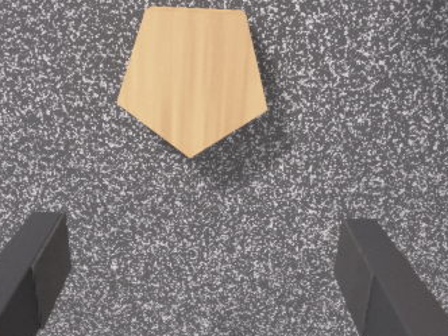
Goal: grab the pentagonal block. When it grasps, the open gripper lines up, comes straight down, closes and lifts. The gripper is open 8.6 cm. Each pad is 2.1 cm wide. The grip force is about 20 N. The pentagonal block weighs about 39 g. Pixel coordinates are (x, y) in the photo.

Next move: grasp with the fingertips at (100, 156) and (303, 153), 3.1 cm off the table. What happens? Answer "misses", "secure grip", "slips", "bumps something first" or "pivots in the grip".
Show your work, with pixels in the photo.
Way in: clear.
Between the pads: nothing. They close 0.7 cm short of it.
Answer: misses
